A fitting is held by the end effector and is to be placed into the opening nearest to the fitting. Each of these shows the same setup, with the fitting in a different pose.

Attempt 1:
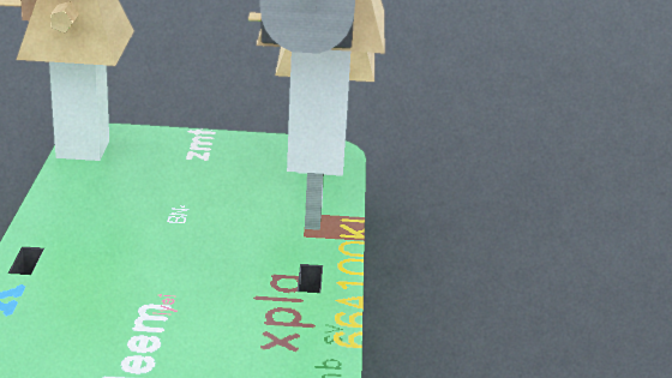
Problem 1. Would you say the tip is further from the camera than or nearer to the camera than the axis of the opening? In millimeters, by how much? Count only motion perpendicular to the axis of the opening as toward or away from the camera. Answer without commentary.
0.0 mm
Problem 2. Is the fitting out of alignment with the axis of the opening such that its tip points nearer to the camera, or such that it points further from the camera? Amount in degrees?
0°
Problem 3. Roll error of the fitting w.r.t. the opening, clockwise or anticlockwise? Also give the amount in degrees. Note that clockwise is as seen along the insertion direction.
0°
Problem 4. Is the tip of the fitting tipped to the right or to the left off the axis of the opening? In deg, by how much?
0°
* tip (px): (313, 218)
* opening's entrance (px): (310, 278)
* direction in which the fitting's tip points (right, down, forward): [-0.05, 0.87, 0.48]

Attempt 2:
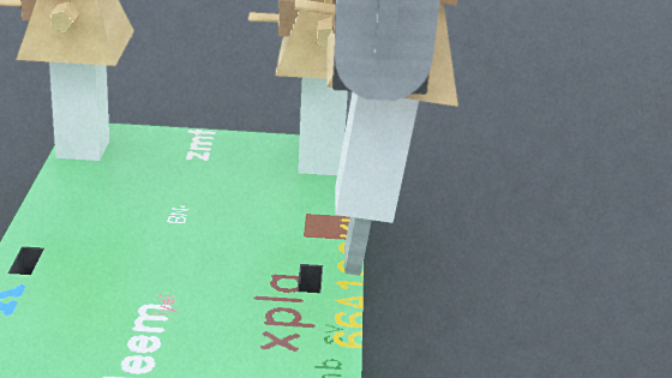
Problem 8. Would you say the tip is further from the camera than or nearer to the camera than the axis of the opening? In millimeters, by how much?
11.2 mm nearer
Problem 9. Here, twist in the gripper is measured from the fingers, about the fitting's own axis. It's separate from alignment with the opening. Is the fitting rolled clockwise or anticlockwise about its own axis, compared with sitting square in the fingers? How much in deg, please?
0°
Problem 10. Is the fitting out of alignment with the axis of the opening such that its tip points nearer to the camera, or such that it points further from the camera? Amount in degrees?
0°
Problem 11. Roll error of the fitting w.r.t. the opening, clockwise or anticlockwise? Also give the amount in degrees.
2° anticlockwise
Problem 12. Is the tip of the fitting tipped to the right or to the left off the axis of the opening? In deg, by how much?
6° left
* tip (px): (351, 262)
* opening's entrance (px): (310, 278)
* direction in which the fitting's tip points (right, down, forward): [-0.16, 0.86, 0.48]
